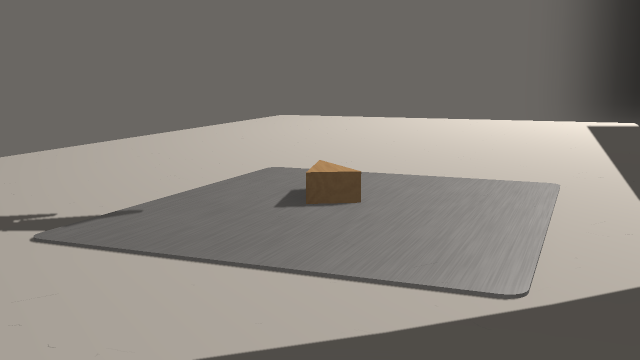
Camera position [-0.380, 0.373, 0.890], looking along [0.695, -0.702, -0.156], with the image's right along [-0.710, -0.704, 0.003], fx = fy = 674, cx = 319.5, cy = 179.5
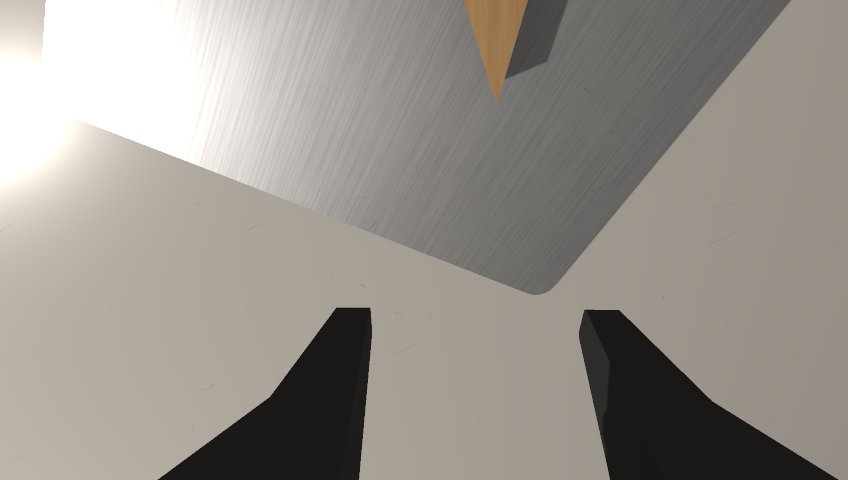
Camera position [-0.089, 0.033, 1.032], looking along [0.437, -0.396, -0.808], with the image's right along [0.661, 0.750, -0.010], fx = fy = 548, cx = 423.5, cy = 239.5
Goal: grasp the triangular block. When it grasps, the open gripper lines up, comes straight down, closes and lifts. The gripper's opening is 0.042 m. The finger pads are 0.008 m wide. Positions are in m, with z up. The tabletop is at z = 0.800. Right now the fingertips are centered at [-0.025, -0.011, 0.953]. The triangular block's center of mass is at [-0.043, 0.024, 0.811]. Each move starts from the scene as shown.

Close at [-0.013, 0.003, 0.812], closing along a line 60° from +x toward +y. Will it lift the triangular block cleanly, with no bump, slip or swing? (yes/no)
yes

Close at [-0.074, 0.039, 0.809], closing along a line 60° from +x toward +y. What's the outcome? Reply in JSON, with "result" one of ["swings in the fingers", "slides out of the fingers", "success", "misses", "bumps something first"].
{"result": "misses"}

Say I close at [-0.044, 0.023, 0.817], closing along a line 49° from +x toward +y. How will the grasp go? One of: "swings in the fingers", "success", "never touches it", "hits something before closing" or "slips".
success
